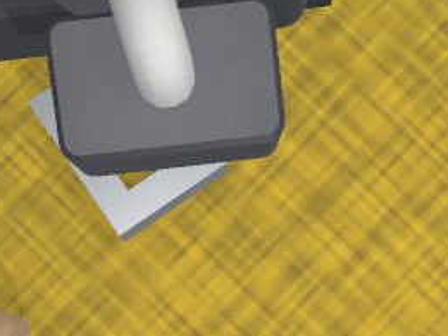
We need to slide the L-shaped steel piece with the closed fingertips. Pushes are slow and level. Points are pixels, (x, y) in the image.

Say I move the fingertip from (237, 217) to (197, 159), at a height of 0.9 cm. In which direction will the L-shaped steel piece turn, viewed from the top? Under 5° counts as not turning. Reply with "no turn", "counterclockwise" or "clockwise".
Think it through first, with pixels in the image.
In the image, it goes mostly up.
The center of mass is at (123, 170).
The push's line passes right of the center of mass.
Pushing up, right of the center of mass, turns it counterclockwise.
Answer: counterclockwise
